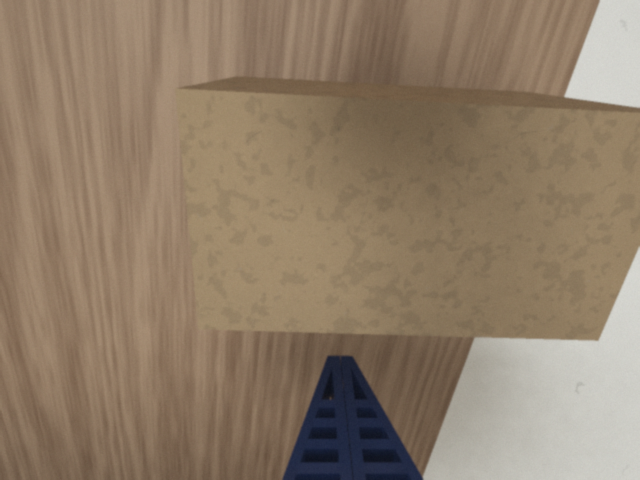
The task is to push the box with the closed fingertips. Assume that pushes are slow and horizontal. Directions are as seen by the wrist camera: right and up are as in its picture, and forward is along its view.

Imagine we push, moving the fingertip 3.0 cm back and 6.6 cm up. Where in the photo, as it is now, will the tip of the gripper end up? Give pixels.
(344, 131)

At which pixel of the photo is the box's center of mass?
(391, 189)

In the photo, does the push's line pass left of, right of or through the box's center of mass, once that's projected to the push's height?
Left of it

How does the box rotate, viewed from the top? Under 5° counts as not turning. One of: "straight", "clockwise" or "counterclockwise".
clockwise

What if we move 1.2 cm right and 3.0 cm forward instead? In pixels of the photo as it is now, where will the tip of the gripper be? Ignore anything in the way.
(365, 343)

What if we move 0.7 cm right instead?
(362, 369)

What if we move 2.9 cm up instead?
(339, 275)
